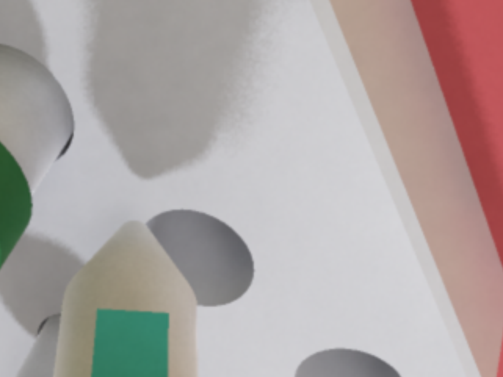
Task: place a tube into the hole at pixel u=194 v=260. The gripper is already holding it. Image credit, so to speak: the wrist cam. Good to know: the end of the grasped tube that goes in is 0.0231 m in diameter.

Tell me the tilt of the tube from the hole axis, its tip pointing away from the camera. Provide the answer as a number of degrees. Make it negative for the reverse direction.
8.6
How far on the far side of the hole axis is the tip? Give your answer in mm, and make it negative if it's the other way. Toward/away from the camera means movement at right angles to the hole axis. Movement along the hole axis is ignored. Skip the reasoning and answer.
-9.8
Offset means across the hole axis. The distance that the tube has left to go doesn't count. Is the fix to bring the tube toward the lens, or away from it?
Away from the lens, 9.8 mm.
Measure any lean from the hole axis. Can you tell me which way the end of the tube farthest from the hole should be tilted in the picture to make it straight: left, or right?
Left
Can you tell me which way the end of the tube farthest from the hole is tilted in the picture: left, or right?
Right
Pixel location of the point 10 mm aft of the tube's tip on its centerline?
[132, 268]
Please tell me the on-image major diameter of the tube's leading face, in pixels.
31
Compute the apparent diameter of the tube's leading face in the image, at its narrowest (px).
25
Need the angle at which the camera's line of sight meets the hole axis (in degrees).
44.1
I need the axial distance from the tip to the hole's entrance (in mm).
11.1
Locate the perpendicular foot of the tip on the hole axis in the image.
[178, 297]
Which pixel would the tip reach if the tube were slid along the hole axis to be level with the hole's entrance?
[153, 196]
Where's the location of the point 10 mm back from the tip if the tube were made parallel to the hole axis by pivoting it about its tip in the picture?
[115, 268]
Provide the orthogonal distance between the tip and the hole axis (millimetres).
16.2
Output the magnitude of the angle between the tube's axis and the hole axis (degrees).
17.8
